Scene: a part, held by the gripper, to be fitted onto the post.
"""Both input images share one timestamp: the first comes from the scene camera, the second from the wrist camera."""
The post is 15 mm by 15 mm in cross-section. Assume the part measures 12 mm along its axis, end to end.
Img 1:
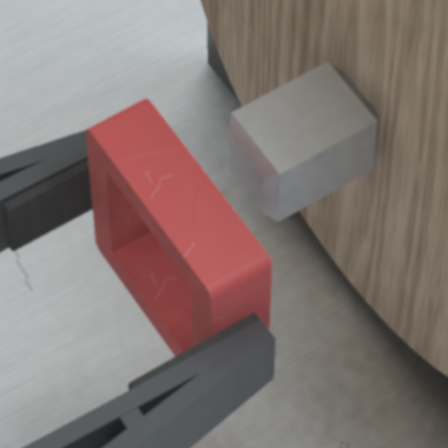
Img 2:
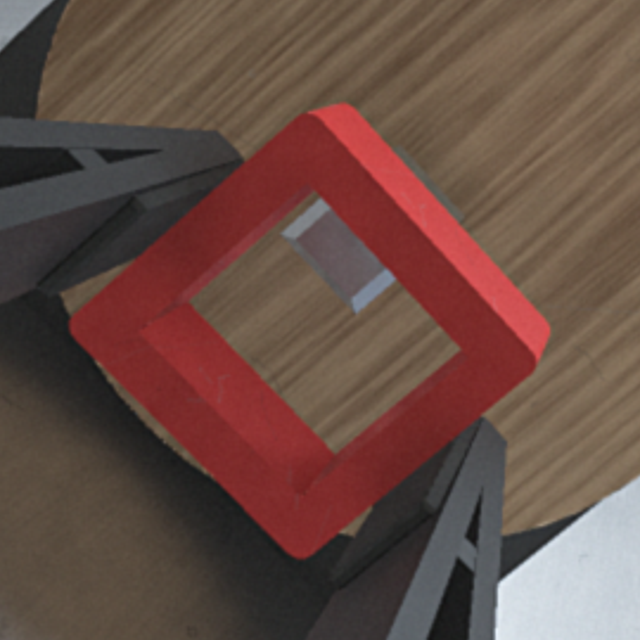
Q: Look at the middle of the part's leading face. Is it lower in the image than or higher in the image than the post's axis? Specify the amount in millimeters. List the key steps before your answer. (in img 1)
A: Leading end at x=208, y=236, post at x=245, y=172
Gap along the axis ≈ 11.3 mm
Pushed straight on, it lands at x=263, y=206
Its miss has a component of 38.3 px down in the image
Scale that way ≈ 5.82 px/mm
Offset = 38.3 / 5.82 = 6.6 mm
Final answer: 6.6 mm lower

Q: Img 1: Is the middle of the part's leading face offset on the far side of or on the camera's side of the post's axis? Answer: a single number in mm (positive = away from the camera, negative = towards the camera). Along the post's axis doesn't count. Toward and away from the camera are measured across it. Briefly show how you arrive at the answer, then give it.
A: Img 1: leading end at x=208, y=236, post at x=245, y=172
Img 2: leading end at x=338, y=313, post at x=352, y=243
Let g be the gap along the axis, d the offset away from img 1's camera, and s the offset downward in img 1
s ≈ 6.6 mm
In img 1 it looks 10.7 mm out along the axis: 0.95 g + 0.3 d = 10.7
In img 2 it looks 6.5 mm out along the axis: 0.38 g + 0.85 d + 0.36 s = 6.5
Solving: g = 11.3 mm, d = -0.2 mm
Final answer: -0.2
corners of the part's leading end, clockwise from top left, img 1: x=145, y=93, x=273, y=260, x=269, y=375, x=151, y=216
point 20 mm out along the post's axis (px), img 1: x=146, y=226
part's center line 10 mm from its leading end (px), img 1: x=158, y=264
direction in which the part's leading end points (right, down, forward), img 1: [0.85, -0.45, 0.28]
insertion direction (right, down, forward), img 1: [0.85, -0.45, 0.28]
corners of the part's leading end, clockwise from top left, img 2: x=119, y=296, x=344, y=96, x=556, y=331, x=333, y=515
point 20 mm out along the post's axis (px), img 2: x=296, y=283
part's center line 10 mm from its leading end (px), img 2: x=309, y=339
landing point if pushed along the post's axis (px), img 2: x=366, y=289

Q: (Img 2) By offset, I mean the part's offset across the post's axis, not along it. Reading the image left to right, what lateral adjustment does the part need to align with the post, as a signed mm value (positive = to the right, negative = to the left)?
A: -1.6 mm

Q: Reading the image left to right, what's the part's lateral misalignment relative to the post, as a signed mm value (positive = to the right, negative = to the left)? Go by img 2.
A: +1.6 mm
